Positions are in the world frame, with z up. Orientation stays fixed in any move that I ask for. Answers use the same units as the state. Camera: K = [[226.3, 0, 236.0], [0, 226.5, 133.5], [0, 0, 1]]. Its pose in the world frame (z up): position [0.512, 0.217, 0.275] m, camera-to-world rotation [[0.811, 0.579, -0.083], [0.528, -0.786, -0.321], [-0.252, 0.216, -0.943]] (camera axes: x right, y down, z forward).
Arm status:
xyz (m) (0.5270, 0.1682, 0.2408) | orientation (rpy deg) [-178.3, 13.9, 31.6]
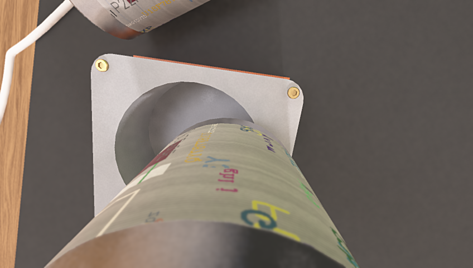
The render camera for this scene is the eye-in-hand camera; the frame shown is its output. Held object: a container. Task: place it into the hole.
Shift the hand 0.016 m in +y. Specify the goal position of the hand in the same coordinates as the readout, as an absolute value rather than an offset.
(0.5270, 0.1842, 0.2408)
